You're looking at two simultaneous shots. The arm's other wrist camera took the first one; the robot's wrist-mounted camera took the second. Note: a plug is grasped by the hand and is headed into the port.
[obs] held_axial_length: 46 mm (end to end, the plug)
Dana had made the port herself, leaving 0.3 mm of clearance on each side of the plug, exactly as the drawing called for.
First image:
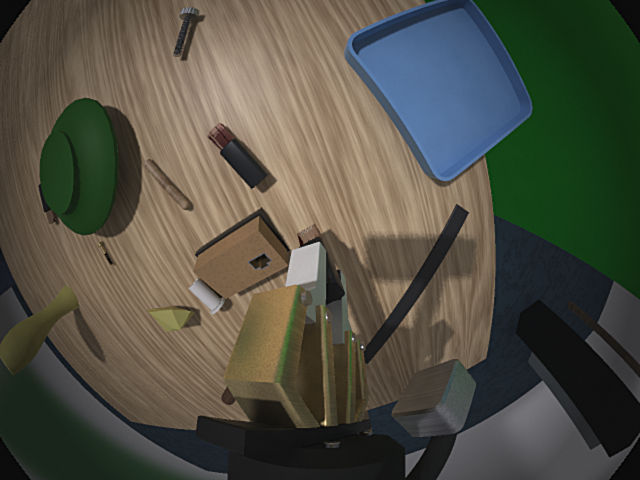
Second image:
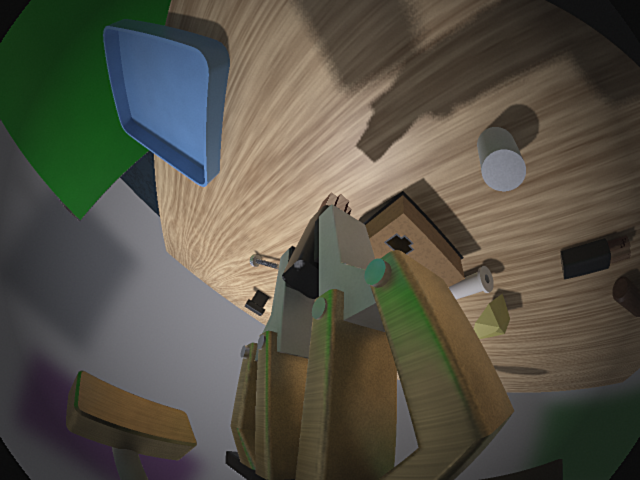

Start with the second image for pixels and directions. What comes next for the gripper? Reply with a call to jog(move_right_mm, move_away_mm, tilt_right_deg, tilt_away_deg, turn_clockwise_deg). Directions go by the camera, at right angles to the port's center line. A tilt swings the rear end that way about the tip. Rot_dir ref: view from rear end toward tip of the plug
jog(32.3, 19.2, -2, 3, 0)
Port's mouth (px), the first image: (259, 261)
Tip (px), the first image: (308, 232)
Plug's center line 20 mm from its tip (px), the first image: (315, 254)
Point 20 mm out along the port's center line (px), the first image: (259, 284)
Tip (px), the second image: (337, 204)
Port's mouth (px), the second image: (399, 245)
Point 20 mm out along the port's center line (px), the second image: (398, 275)
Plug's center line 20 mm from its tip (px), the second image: (327, 230)
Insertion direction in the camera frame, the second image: [0.27, -0.63, 0.73]
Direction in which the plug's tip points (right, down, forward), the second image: [0.24, -0.59, 0.77]
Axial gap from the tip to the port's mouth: 0.31 cm
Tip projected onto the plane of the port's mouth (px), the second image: (338, 201)
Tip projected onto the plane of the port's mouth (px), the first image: (307, 229)
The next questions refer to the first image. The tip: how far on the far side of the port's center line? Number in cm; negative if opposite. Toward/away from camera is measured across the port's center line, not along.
-2.08
